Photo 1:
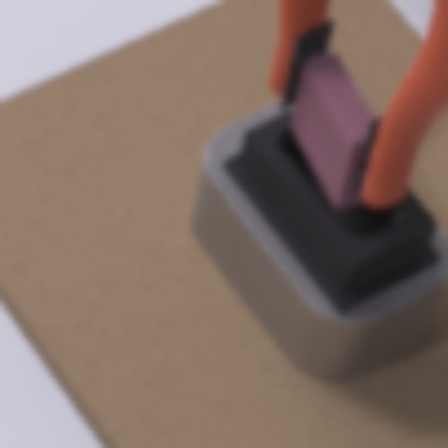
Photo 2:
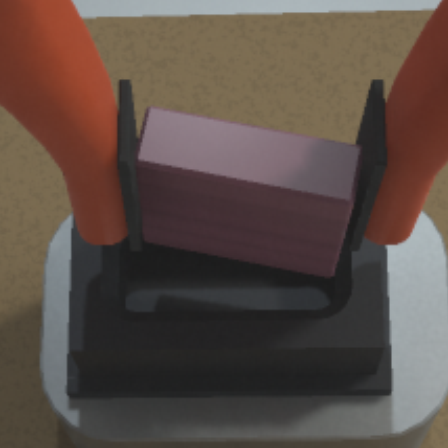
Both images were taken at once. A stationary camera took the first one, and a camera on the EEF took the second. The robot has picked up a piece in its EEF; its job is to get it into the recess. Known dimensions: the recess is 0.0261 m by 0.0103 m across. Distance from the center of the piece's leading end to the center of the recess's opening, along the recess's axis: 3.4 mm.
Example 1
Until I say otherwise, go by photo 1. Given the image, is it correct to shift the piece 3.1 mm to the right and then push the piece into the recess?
Not yet. Tilt the piece's back end 2° toward the viewer, pivoting on its bottom. Turn it 12° anticlockwise, as seen from its back end. Then make that move, and slide it straight in.
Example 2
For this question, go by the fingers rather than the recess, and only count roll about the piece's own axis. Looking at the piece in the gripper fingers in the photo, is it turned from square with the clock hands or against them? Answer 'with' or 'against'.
with
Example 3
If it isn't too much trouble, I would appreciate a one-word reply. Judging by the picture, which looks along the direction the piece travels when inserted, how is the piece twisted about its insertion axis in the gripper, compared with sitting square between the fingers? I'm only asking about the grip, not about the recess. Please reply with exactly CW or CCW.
CW
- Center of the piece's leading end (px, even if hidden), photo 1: (327, 163)
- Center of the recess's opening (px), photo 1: (340, 176)
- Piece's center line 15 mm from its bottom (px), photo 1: (339, 117)
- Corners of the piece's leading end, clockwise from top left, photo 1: (292, 126), (318, 119), (364, 201), (337, 208)
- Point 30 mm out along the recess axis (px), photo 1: (367, 87)
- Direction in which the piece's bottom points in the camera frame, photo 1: [-0.03, 0.67, 0.74]
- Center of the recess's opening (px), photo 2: (226, 264)
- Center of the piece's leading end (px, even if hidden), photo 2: (242, 234)
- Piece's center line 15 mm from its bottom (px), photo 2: (246, 181)
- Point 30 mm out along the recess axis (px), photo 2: (218, 150)
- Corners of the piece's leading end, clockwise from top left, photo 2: (158, 194), (337, 229), (329, 275), (147, 239)
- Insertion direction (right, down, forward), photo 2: [0.04, 0.28, 0.96]
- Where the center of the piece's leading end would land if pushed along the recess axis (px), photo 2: (243, 245)
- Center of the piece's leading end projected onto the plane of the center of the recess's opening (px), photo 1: (325, 173)
